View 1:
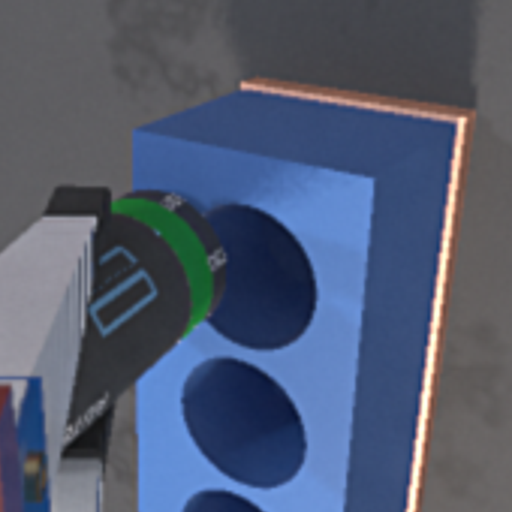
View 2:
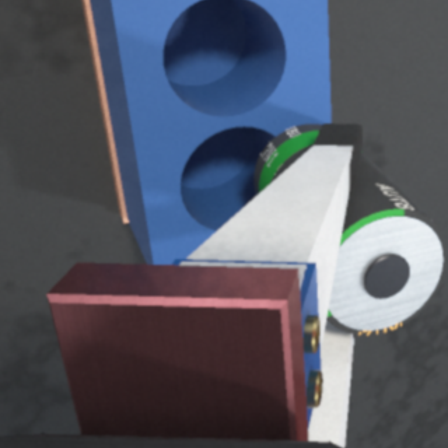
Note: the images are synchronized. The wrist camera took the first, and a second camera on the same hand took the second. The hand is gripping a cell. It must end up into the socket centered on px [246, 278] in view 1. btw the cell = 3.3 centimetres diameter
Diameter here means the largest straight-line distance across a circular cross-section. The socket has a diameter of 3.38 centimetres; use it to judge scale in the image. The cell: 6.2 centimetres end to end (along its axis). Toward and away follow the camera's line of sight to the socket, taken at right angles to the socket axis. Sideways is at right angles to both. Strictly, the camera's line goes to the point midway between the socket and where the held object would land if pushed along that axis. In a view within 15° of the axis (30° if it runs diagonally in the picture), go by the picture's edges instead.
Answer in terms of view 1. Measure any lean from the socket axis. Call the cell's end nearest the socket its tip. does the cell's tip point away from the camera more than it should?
yes
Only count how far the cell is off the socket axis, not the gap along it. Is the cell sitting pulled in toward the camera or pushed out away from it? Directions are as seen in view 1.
Pushed out away from the camera, 14.7 mm.
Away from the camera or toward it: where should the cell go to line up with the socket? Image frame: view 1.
Toward it
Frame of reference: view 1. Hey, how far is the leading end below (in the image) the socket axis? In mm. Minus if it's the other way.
-13.6
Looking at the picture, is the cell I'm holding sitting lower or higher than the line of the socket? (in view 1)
higher
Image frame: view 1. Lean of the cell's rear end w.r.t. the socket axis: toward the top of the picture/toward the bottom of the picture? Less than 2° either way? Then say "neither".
Down
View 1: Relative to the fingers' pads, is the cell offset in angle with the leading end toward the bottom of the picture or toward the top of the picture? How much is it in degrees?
0°
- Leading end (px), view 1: (160, 259)
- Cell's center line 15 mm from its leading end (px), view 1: (125, 284)
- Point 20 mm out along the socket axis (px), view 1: (194, 314)
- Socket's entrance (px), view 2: (239, 180)
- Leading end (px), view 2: (307, 173)
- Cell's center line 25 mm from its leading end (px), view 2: (334, 208)
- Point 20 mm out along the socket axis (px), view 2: (262, 207)
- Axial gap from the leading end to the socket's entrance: 3.7 mm
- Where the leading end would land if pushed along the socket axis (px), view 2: (302, 169)
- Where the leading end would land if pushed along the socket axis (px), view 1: (170, 253)
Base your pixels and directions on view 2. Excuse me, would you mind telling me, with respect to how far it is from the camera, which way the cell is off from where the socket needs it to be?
Too far from the camera
